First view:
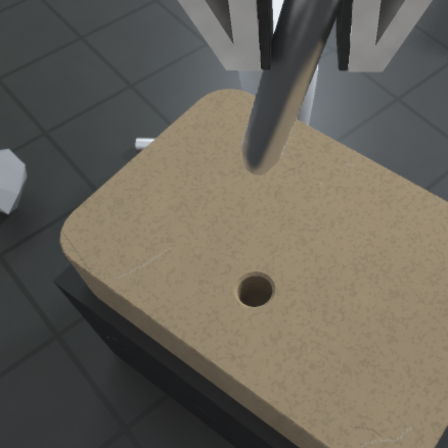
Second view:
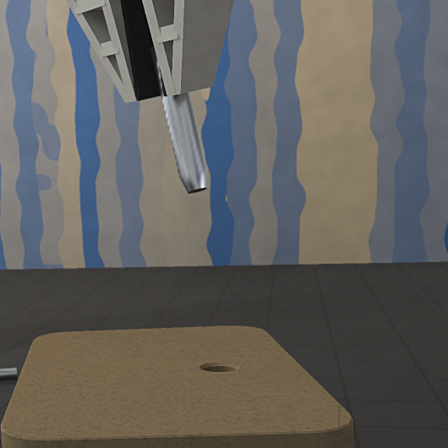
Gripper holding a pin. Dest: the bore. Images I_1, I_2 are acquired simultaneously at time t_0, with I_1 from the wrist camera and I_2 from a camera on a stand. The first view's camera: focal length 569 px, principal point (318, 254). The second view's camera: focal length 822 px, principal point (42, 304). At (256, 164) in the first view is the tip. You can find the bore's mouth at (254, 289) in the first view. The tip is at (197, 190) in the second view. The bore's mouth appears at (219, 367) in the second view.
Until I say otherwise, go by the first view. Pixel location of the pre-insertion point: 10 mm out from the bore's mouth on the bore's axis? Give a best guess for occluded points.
(251, 269)
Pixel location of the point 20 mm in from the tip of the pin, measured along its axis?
(287, 74)
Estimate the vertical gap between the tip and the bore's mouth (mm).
41.9
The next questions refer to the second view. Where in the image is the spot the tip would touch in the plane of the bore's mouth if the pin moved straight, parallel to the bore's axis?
(201, 366)
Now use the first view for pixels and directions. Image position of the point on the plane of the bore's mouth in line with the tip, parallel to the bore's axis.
(270, 279)
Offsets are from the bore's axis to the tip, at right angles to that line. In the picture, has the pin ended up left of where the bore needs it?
No
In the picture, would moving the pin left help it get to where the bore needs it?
Yes
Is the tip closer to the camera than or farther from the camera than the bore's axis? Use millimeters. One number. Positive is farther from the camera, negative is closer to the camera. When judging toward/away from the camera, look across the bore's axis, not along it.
2.1
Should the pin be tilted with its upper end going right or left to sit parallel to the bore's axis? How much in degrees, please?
16 degrees left
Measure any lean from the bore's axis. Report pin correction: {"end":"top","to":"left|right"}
{"end":"top","to":"left"}
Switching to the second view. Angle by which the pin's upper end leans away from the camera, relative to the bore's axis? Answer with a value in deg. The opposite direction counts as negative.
12
